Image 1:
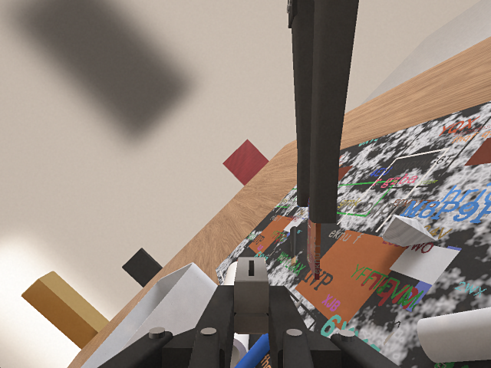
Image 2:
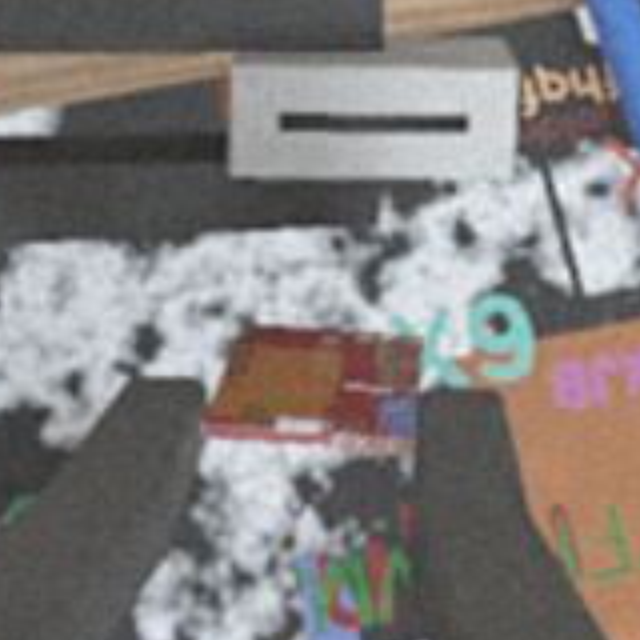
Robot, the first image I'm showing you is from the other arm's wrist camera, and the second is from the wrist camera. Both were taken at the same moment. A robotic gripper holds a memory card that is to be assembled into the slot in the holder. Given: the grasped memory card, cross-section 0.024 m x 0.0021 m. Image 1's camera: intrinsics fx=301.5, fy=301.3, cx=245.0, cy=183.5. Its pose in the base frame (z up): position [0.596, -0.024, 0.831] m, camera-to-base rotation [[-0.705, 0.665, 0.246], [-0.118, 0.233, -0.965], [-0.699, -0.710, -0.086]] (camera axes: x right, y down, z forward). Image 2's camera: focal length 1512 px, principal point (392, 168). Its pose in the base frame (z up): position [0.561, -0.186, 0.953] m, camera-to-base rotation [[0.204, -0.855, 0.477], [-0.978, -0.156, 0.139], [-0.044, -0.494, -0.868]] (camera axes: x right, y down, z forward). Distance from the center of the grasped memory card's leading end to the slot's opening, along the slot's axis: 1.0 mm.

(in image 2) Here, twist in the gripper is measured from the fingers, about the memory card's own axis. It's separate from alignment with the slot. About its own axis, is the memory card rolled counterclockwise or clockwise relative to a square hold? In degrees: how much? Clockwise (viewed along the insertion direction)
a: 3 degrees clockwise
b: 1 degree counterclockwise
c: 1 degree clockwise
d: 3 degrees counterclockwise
a
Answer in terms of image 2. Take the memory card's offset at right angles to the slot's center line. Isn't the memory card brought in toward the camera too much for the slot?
No
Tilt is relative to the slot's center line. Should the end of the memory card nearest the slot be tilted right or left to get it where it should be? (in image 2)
left
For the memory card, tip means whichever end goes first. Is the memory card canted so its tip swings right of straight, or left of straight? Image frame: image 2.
Right
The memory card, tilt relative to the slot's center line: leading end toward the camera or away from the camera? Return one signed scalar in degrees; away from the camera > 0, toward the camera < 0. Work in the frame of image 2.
0
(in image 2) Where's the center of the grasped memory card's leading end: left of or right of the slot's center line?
Left
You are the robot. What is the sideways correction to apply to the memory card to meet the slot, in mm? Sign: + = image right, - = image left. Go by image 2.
+6 mm
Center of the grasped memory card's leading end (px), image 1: (312, 269)
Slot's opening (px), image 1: (251, 267)
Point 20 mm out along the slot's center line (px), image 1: (251, 226)
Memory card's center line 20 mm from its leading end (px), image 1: (313, 227)
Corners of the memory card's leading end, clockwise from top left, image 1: (307, 259), (311, 259), (319, 280), (314, 279)
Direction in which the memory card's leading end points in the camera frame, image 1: [0.00, 0.99, 0.11]
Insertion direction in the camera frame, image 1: [0.00, 1.00, 0.03]
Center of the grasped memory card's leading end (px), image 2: (332, 335)
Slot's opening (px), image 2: (373, 123)
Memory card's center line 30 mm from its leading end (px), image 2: (310, 431)
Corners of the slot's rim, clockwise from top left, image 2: (277, 112), (469, 114), (468, 134), (277, 132)
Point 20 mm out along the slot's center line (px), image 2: (376, 163)
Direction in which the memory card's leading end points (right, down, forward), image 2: [0.05, -0.25, 0.97]
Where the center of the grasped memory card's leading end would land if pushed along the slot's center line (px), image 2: (333, 332)
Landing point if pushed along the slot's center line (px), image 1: (312, 271)
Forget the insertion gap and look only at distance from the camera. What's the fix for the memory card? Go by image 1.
Move it away from the camera.
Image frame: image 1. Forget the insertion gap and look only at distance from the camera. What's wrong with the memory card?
Too close to the camera.
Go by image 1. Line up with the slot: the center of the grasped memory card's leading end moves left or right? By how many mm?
Left, 29 mm
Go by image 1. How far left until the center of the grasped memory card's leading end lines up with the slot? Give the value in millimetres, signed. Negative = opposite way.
+29
